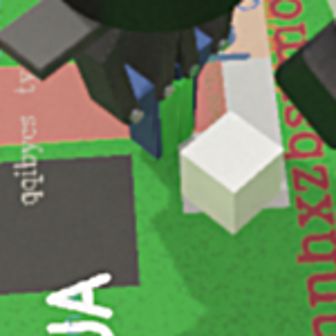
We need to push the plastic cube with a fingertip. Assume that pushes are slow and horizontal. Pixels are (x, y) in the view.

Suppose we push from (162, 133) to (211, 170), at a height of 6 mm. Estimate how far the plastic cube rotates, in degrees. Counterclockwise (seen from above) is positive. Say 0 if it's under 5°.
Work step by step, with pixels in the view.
In the view, it goes mostly right.
The center of mass is at (231, 172). Projected to the push's height, it's at (231, 184).
The push's line passes through the center of mass.
Pushing right, through the center of mass, slides it with almost no turn.
Answer: 0
